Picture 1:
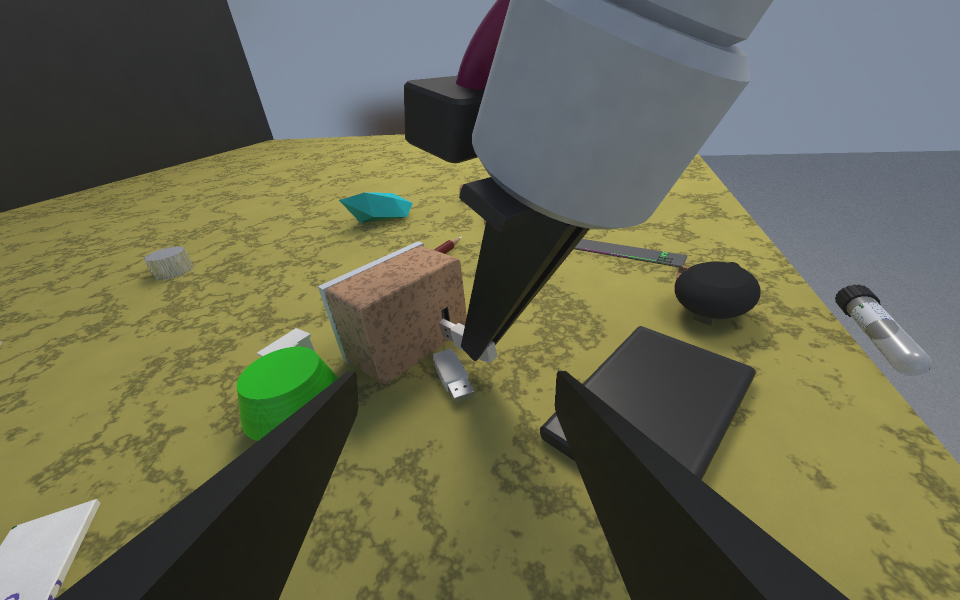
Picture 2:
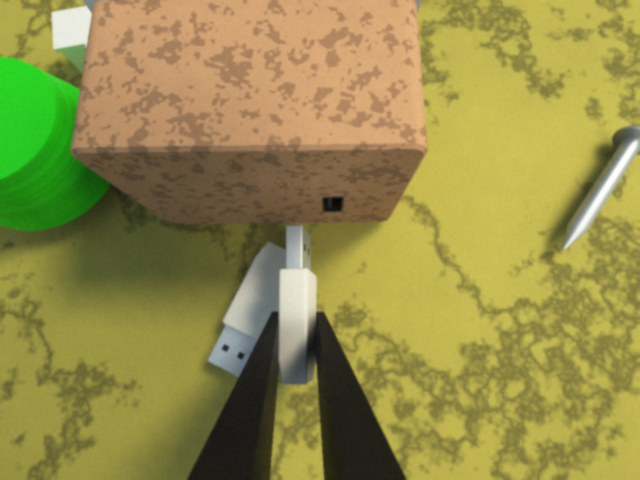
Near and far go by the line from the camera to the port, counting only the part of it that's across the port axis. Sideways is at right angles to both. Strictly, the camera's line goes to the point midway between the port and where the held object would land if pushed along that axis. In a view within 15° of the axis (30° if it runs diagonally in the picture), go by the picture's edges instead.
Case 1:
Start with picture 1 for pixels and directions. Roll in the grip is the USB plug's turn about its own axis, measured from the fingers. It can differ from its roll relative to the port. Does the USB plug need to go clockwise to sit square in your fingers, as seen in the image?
Yes
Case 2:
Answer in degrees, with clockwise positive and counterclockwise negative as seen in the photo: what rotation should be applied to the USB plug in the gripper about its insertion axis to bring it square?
+13°
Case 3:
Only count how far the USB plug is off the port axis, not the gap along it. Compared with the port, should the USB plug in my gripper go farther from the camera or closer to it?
It should go farther from the camera.
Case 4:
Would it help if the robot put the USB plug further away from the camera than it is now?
Yes
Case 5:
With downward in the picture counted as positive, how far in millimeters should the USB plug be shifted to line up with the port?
-7 mm
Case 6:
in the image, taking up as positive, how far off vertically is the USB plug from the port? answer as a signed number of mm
-7 mm
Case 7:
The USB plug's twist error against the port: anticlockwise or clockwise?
The twist error is anticlockwise.
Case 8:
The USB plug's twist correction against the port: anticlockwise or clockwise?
The twist correction is clockwise.
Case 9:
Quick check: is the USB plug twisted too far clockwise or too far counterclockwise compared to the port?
counterclockwise
